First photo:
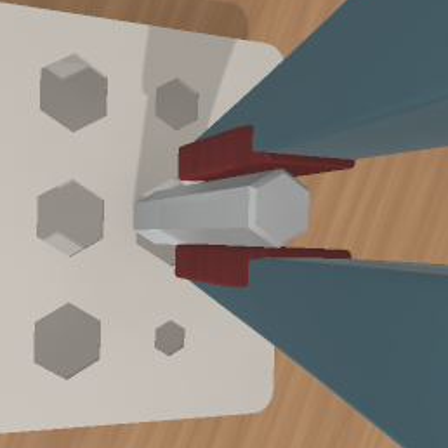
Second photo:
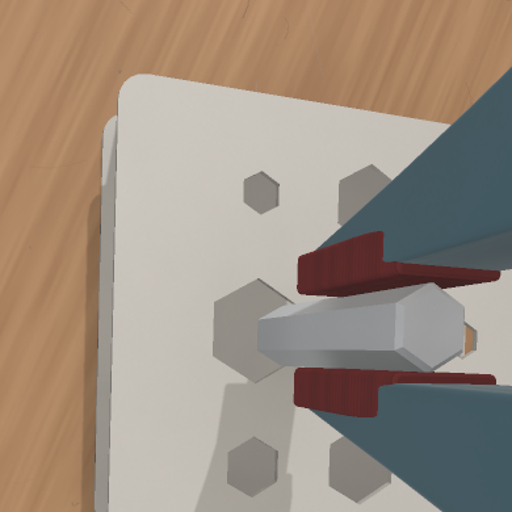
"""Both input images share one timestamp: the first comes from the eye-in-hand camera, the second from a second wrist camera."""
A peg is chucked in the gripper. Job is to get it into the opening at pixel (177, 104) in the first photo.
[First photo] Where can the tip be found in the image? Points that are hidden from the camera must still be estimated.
(154, 217)
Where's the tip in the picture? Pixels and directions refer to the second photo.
(280, 335)
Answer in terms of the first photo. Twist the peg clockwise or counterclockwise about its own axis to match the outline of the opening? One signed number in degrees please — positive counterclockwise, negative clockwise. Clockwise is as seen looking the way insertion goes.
-0.1
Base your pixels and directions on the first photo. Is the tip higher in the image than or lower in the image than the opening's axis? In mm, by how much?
27.9 mm lower
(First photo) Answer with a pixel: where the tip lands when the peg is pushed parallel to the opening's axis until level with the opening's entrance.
(153, 217)
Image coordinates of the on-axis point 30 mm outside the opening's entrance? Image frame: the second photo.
(305, 492)
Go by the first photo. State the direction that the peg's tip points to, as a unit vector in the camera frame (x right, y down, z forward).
[-0.32, -0.03, 0.95]
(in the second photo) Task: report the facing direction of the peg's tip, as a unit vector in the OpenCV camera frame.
[-0.32, -0.04, 0.95]
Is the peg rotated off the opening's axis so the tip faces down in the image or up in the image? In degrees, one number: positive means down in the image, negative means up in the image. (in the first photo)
0.2
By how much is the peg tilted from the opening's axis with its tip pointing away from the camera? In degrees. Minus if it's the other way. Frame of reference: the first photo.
0.0
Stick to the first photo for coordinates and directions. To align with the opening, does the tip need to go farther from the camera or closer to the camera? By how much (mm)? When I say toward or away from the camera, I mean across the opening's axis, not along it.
16.2 mm farther
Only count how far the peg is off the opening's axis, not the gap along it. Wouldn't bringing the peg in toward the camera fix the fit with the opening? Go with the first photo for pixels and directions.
No
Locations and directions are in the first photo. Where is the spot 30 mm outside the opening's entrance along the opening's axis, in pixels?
(230, 76)
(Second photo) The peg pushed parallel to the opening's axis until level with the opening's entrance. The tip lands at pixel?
(280, 335)
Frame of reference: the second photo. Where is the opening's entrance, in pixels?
(252, 467)
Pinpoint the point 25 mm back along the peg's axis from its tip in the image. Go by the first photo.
(192, 214)
